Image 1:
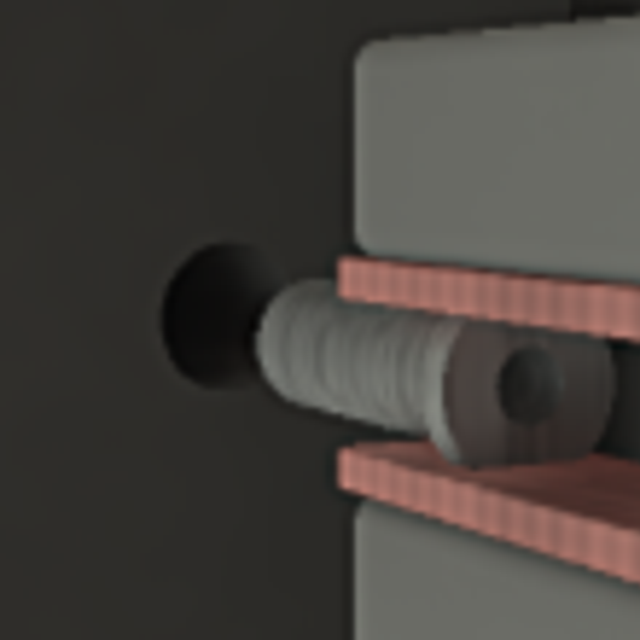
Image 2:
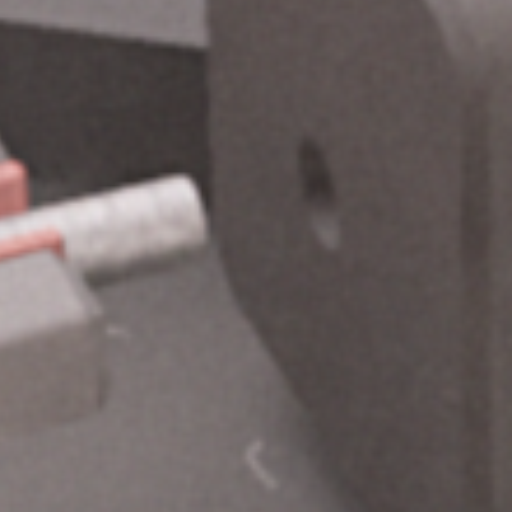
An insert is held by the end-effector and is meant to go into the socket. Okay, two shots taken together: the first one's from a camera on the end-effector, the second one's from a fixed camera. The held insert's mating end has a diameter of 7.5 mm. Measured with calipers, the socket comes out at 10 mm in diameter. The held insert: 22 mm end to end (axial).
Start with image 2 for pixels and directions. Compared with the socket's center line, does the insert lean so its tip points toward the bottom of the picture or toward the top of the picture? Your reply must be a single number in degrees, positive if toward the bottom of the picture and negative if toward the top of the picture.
0
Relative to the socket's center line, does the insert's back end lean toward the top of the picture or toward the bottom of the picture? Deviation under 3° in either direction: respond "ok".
ok
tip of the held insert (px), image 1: x=314, y=341
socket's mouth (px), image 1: x=229, y=316
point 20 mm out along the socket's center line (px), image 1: x=384, y=347
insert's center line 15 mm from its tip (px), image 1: x=450, y=369
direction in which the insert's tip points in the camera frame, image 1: [-0.42, 0.00, 0.91]
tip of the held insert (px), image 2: x=191, y=220
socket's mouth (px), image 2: x=318, y=192
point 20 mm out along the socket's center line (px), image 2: x=100, y=244
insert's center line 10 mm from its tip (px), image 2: x=81, y=246
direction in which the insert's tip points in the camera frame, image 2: [0.91, -0.25, 0.33]
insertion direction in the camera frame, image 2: [0.91, -0.25, 0.33]
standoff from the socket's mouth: 12 mm
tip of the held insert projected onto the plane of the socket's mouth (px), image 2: x=316, y=190
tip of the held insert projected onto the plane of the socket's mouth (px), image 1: x=231, y=324
